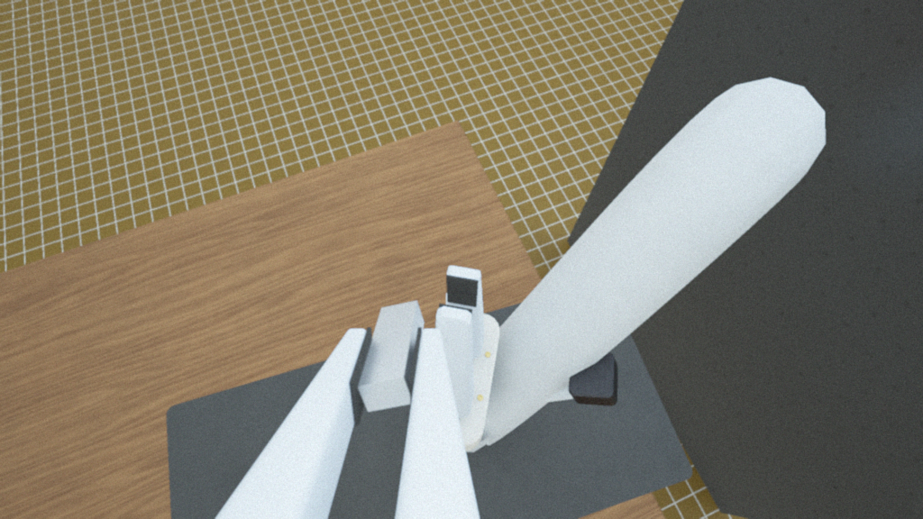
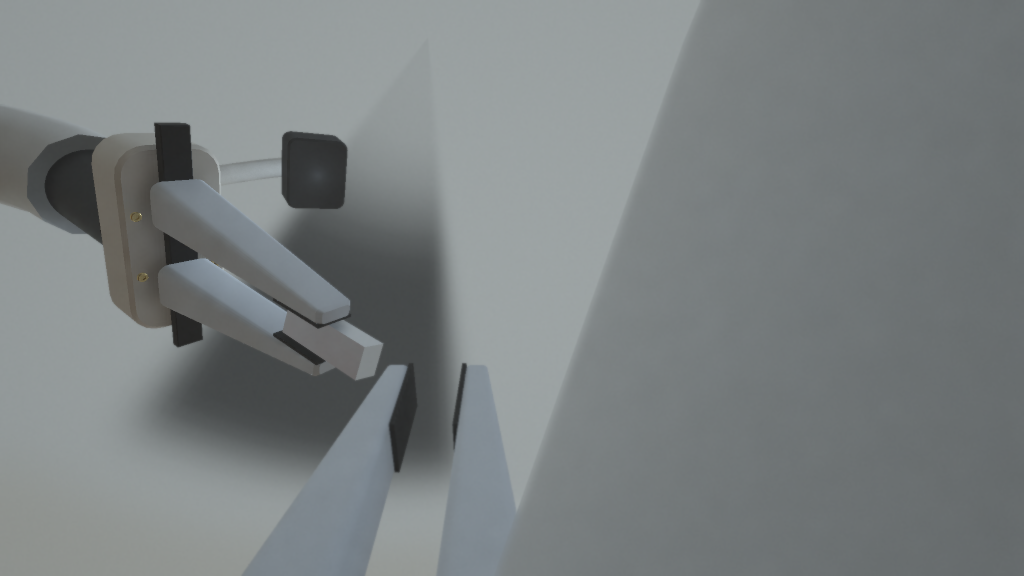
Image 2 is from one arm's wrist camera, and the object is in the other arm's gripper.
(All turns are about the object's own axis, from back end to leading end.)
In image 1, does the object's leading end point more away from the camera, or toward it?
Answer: Away
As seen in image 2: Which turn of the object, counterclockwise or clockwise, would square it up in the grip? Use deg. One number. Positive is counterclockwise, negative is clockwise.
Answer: +13
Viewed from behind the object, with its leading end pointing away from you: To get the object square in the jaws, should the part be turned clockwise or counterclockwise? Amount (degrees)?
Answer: 13° clockwise
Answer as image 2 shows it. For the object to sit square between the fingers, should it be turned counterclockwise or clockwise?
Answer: Counterclockwise
